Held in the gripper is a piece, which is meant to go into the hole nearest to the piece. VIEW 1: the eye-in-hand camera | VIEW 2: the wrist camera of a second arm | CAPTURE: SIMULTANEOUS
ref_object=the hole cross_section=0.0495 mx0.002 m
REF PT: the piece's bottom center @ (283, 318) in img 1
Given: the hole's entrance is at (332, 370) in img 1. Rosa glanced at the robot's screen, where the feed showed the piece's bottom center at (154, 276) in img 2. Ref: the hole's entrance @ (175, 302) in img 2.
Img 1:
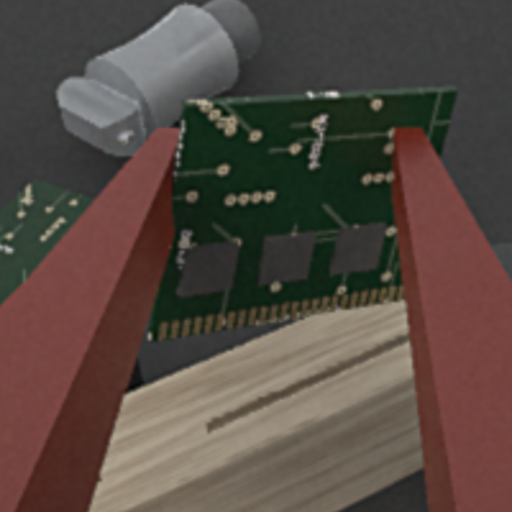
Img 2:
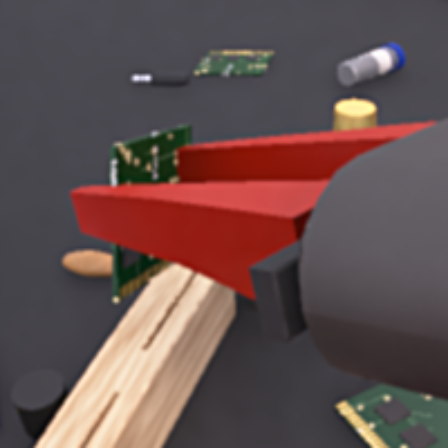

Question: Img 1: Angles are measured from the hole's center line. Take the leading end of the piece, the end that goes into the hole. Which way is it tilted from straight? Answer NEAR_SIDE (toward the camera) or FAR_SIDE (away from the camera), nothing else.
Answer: NEAR_SIDE
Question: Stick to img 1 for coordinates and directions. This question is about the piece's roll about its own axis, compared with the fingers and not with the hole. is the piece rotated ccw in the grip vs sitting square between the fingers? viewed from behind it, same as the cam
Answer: yes
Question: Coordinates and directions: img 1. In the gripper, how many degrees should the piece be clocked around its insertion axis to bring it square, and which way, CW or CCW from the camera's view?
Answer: 23.7° CW
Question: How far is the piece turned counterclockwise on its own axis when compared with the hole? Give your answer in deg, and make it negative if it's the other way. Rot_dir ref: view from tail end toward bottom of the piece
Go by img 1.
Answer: -1.0
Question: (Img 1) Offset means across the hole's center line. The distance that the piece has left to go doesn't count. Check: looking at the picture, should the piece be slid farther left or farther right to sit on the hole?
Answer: Farther right
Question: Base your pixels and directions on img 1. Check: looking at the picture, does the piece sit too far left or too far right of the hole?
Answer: Too far left
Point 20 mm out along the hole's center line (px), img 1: (322, 295)
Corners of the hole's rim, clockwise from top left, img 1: (206, 422), (443, 315), (448, 323), (209, 431)
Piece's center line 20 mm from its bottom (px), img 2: (153, 216)
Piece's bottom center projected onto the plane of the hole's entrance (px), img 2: (160, 314)
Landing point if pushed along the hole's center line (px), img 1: (292, 377)
